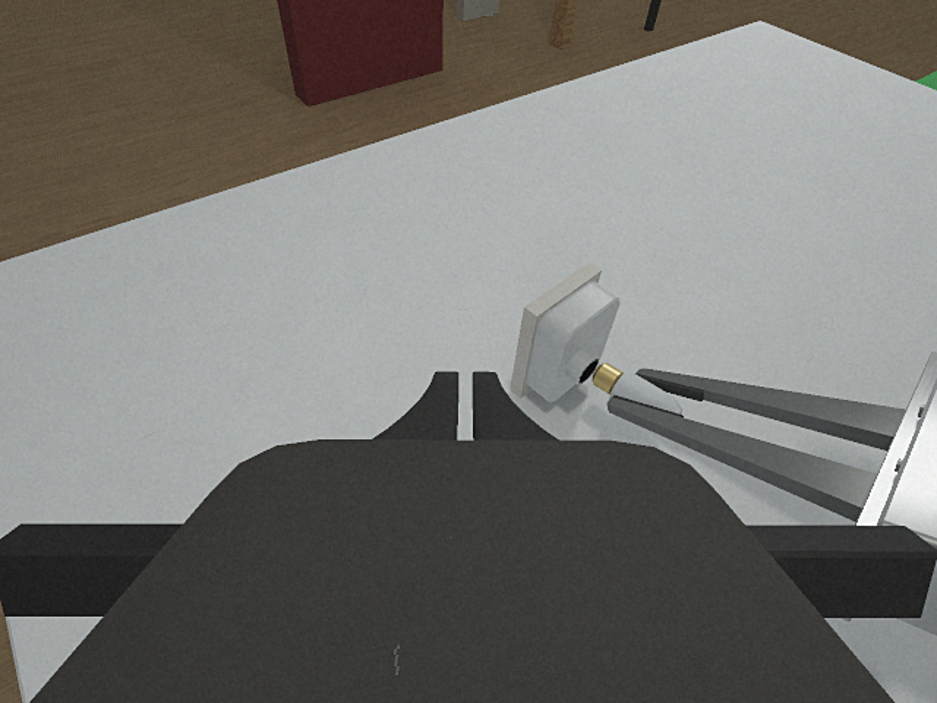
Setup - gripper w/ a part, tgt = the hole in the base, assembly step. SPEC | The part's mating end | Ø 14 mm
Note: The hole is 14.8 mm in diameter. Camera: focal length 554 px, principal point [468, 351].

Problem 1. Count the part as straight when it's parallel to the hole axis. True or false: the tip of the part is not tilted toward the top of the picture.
True

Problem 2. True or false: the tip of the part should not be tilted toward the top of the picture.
False

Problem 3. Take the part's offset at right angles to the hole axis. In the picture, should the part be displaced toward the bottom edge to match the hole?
Yes
